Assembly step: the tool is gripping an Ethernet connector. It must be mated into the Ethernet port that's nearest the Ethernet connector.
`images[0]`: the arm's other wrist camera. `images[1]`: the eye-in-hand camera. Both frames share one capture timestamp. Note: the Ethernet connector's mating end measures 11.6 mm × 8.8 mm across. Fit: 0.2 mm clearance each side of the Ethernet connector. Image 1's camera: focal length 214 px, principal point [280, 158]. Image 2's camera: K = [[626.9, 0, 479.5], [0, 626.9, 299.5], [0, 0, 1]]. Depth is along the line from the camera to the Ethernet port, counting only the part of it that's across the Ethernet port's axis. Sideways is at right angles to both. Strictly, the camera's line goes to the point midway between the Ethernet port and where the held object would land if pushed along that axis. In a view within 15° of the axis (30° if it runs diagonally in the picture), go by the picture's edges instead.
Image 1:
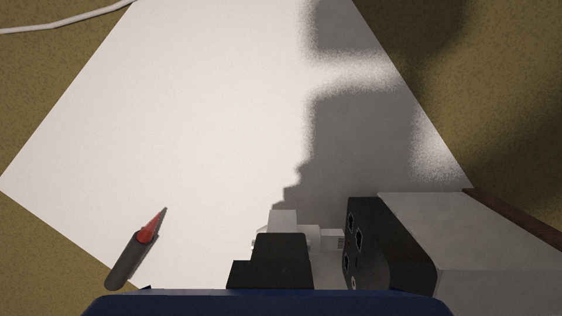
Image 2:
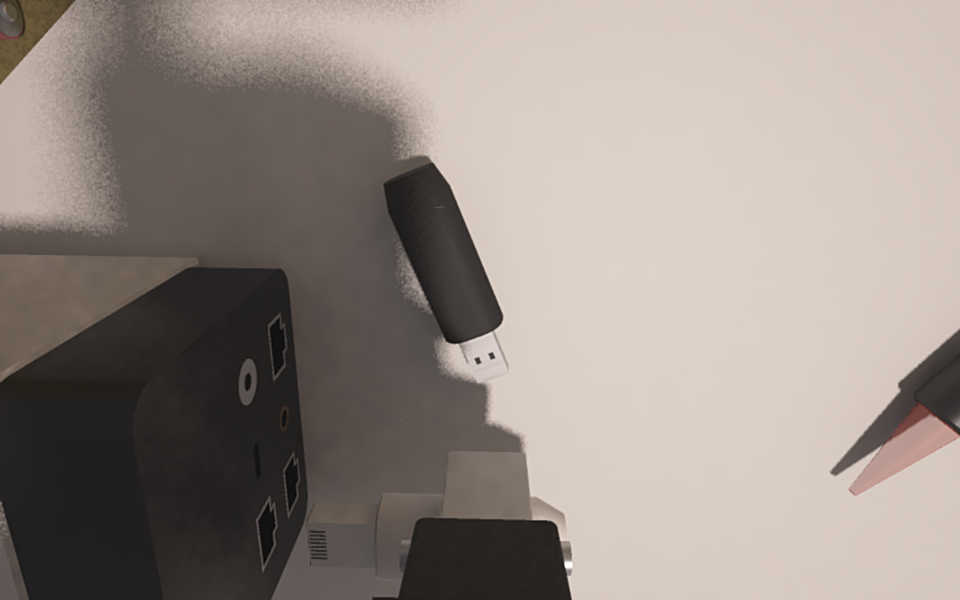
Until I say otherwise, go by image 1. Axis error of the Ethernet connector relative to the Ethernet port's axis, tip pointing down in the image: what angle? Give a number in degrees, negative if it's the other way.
0

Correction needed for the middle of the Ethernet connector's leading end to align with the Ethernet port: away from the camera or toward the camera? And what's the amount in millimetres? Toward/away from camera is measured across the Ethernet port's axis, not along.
0.0 mm
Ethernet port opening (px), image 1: [359, 239]
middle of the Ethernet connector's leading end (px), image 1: [343, 239]
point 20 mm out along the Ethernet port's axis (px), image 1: [327, 239]
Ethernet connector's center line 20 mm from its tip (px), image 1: [311, 239]
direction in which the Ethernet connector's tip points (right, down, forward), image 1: [1.00, 0.00, -0.02]
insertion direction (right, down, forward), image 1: [1.00, -0.01, -0.02]
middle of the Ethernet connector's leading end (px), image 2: [312, 534]
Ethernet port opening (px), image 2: [266, 533]
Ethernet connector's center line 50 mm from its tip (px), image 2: [539, 540]
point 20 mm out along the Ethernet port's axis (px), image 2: [356, 535]
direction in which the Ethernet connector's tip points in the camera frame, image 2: [-1.00, -0.02, 0.01]
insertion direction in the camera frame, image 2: [-1.00, -0.02, 0.02]
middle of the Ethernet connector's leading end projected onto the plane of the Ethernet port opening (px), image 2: [266, 533]
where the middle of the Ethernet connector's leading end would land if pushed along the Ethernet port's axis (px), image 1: [359, 239]

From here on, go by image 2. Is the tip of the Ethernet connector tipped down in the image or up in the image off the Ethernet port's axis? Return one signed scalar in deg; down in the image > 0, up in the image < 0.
0
